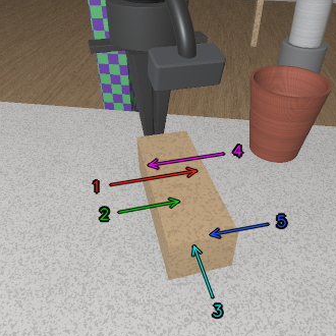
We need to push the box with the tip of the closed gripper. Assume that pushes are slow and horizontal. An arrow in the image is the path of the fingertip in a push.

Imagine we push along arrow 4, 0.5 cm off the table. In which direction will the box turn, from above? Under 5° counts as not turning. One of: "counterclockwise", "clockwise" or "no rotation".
counterclockwise
